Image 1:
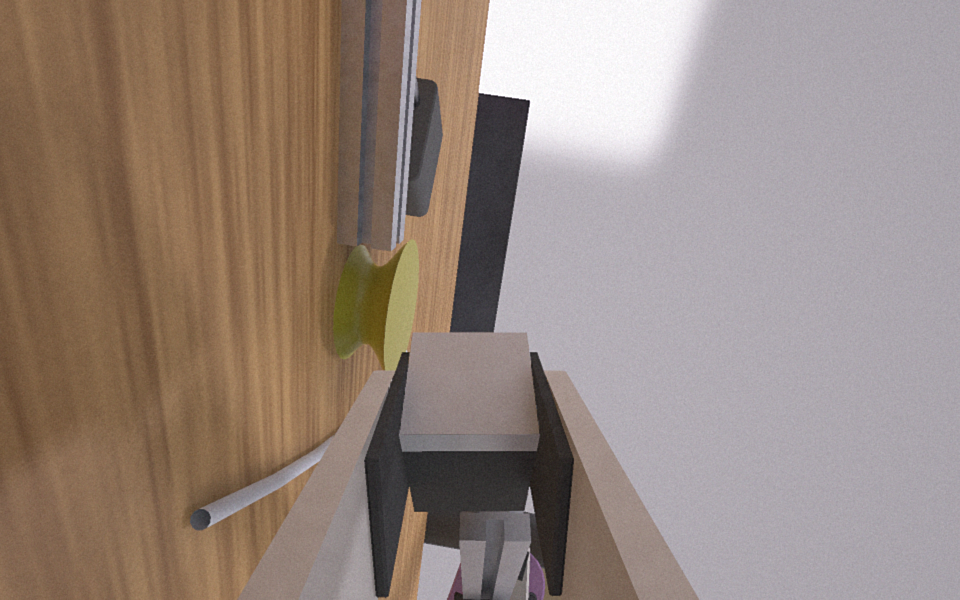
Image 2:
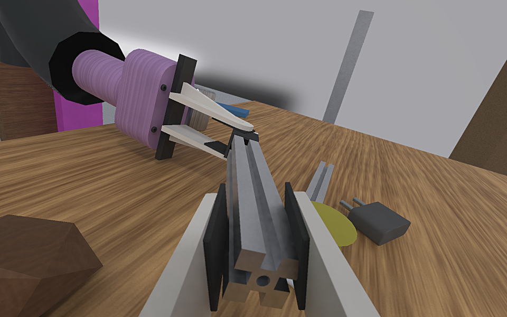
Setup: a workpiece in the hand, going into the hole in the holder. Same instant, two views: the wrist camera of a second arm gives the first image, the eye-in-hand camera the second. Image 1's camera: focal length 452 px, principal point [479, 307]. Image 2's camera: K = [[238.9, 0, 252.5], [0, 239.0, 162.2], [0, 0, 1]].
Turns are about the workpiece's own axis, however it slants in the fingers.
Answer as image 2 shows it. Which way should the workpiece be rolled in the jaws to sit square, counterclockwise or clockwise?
counterclockwise
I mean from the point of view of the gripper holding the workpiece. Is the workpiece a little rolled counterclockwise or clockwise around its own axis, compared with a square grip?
clockwise
